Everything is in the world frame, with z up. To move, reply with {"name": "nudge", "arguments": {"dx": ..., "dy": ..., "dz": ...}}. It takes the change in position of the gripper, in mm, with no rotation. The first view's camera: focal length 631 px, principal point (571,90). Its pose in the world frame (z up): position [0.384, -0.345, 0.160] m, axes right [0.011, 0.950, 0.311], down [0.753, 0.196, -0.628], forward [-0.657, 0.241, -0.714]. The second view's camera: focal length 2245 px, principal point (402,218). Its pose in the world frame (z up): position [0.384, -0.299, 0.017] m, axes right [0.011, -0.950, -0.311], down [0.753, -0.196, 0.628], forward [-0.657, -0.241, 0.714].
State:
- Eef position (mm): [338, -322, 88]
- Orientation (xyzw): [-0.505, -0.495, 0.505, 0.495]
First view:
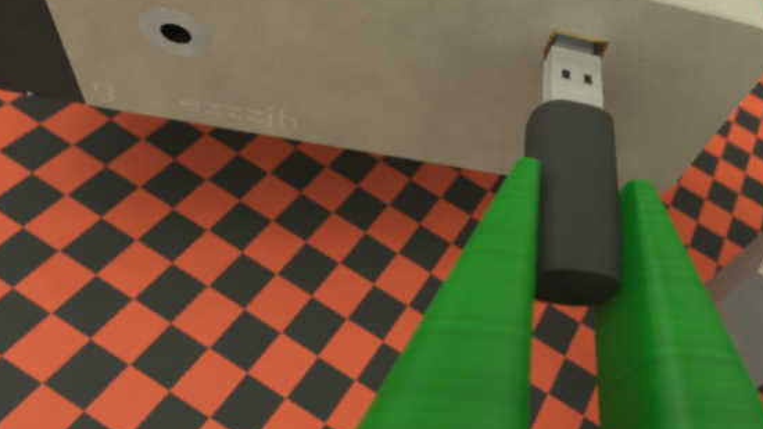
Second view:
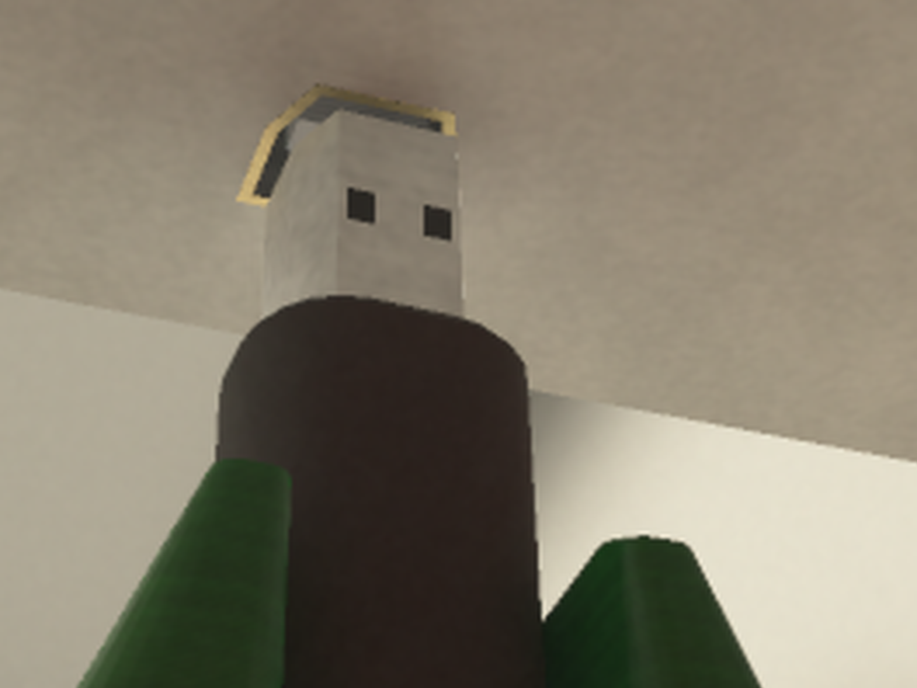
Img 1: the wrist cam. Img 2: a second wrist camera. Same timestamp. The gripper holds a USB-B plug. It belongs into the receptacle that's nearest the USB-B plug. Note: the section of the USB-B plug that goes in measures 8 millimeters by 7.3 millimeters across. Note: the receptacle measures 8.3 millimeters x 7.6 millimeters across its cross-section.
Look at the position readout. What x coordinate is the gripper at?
338
